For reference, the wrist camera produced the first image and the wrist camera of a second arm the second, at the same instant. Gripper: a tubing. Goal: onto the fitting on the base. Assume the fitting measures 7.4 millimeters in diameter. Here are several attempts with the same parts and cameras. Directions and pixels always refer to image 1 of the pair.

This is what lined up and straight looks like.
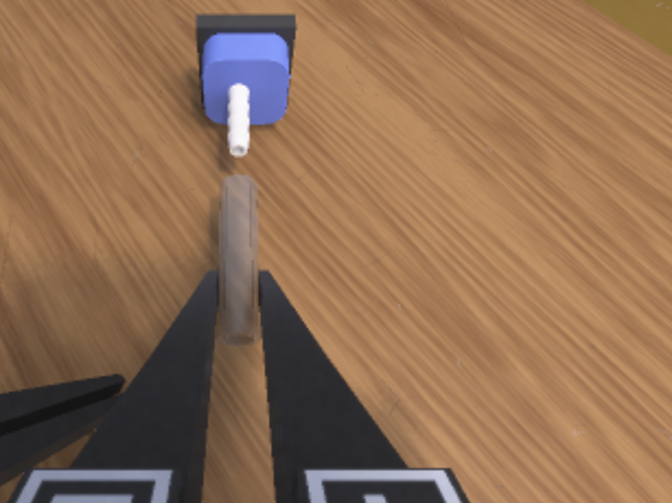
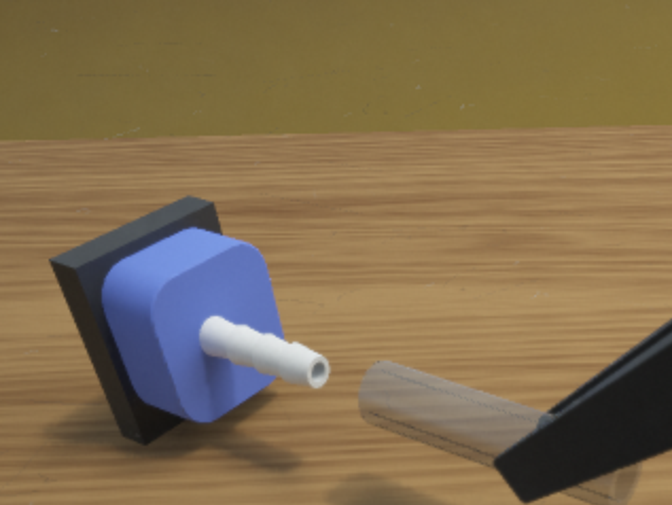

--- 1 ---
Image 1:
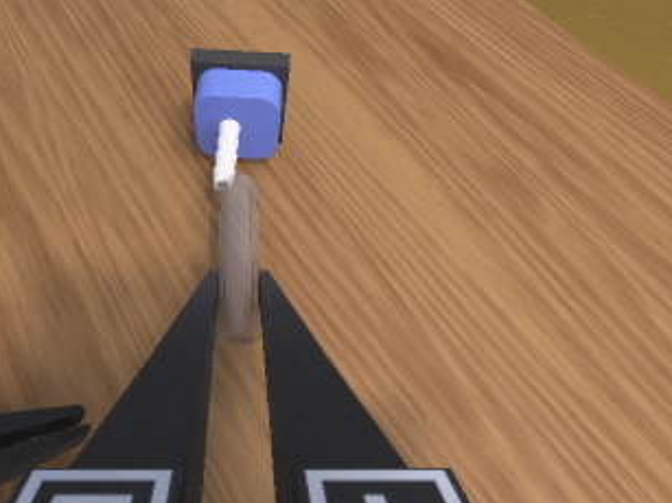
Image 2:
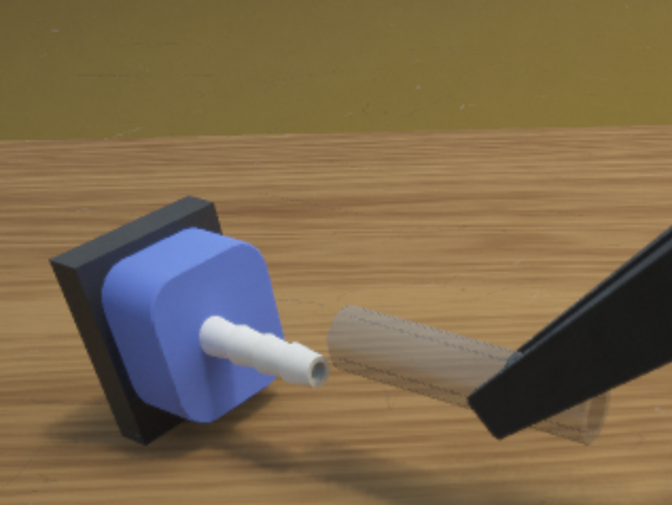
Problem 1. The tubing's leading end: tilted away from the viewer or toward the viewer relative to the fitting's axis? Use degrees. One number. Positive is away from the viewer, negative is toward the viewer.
-1

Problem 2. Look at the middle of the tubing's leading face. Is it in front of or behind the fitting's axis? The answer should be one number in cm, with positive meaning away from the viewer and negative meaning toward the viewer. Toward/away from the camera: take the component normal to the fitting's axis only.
-0.5

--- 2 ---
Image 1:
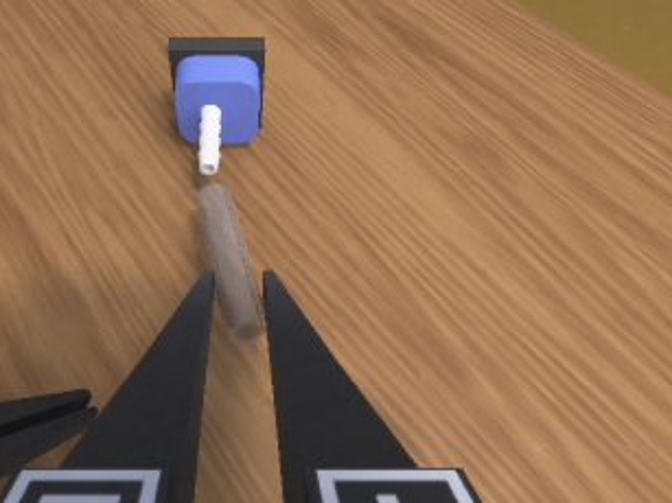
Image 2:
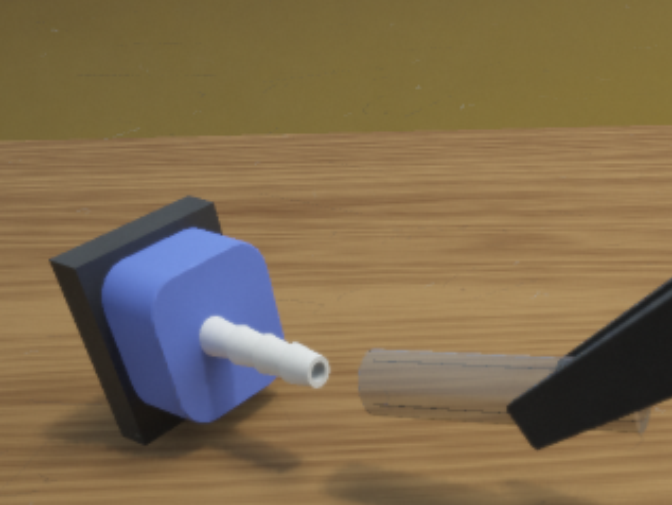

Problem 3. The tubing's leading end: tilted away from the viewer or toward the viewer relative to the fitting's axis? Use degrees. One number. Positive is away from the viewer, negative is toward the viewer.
8

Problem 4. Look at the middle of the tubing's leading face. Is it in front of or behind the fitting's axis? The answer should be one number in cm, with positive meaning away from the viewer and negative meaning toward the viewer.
-0.1
